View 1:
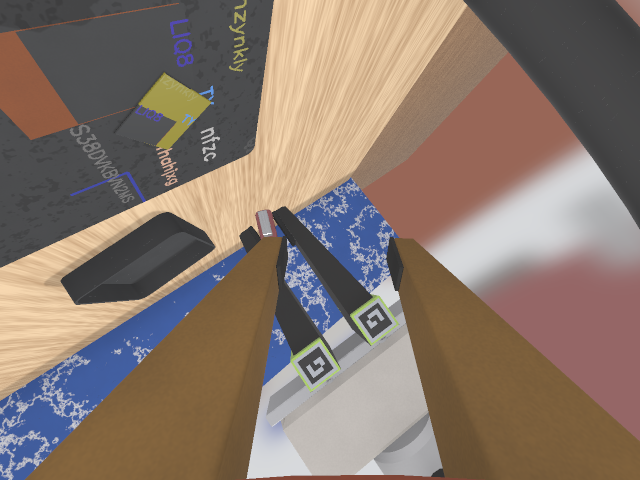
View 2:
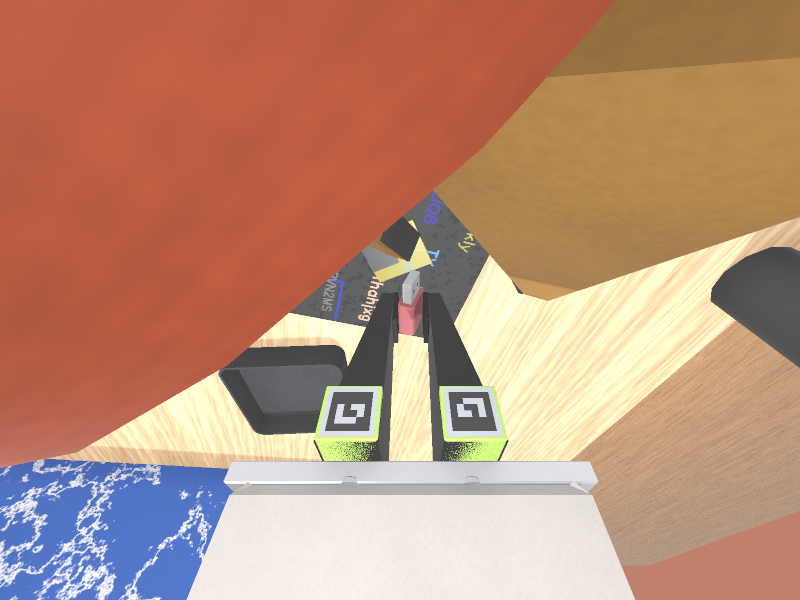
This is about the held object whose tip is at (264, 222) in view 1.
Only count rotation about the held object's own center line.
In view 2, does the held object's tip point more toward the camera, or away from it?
Toward
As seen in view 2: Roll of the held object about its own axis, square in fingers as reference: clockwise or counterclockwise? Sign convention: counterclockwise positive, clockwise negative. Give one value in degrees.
-20
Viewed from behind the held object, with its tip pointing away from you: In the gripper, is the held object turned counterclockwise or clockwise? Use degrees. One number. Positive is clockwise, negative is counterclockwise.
-20
